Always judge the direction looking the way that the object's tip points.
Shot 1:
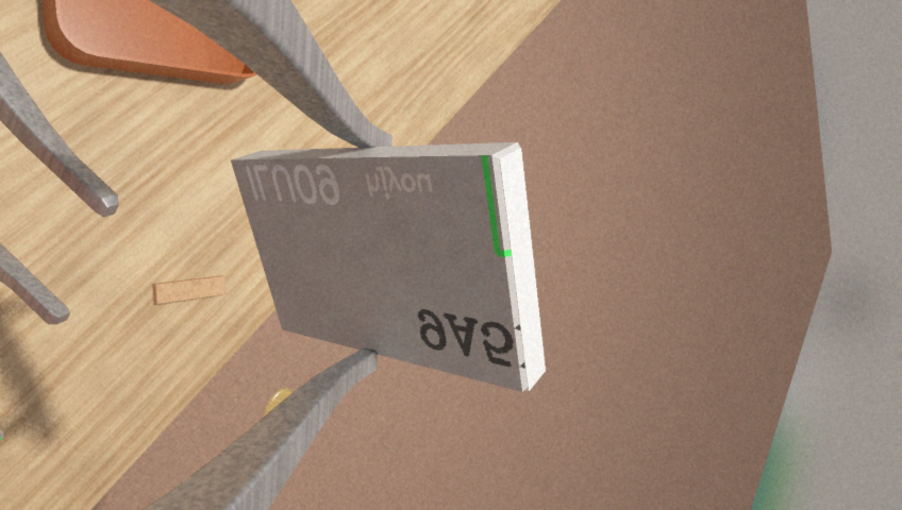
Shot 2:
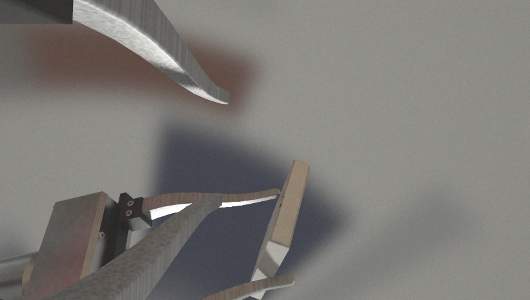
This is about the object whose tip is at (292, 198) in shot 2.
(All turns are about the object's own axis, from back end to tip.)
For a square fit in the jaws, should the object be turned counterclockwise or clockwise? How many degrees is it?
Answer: clockwise, 23°

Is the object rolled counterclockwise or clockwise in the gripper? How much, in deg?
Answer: counterclockwise, 23°

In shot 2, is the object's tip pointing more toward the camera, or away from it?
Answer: toward
